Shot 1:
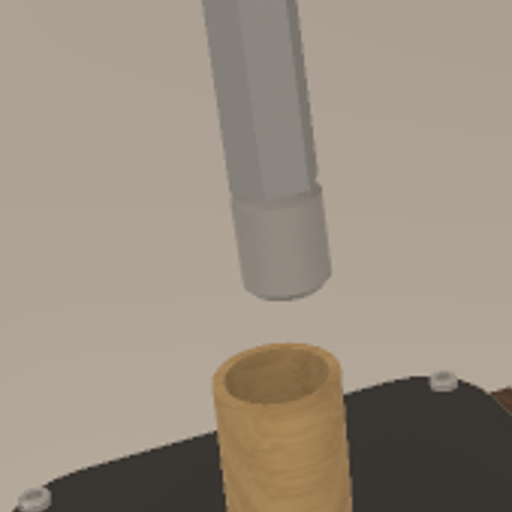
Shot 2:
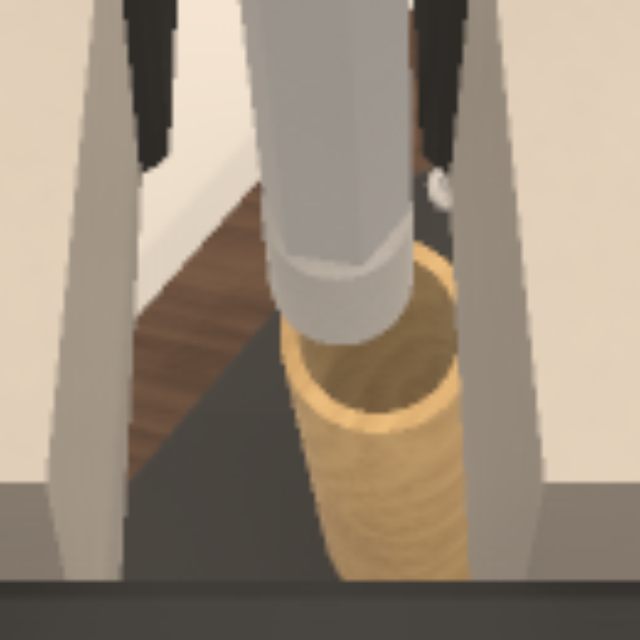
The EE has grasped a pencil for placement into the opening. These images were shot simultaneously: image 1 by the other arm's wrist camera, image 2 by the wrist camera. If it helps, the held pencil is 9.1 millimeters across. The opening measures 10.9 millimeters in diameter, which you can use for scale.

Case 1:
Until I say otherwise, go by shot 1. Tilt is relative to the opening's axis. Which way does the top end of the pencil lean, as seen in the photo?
Left
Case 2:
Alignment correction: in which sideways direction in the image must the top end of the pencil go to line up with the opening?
Right
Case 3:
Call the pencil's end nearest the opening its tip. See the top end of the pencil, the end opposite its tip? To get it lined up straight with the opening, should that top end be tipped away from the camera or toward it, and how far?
Toward the camera, 2 degrees.
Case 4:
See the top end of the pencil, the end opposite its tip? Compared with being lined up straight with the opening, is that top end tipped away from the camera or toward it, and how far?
Away from the camera, 2 degrees.
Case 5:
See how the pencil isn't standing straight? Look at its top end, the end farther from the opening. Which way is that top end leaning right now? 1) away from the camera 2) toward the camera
1
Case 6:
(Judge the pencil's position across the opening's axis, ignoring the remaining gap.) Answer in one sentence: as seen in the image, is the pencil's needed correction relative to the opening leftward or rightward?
Its needed correction is leftward.
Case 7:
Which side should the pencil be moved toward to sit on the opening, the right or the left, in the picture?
left
